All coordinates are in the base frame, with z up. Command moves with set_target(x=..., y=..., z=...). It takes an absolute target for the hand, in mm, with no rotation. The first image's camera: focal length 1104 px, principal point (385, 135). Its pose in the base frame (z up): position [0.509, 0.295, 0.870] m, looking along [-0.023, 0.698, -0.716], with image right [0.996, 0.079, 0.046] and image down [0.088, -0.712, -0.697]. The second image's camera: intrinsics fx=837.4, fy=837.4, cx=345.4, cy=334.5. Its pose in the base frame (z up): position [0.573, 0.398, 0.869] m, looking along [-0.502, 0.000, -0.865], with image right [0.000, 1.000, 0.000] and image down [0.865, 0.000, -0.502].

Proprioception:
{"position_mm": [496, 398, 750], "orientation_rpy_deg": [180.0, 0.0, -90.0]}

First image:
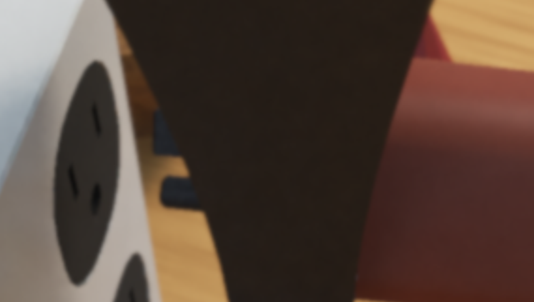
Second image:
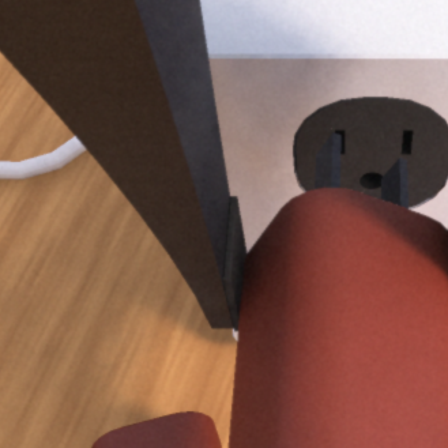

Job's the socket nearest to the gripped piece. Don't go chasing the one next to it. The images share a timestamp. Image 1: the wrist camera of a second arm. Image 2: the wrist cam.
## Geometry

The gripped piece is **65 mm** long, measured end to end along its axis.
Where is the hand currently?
[496, 398, 750]
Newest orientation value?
[180.0, 0.0, -90.0]
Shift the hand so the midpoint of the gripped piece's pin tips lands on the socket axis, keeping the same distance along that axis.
set_target(x=496, y=403, z=738)
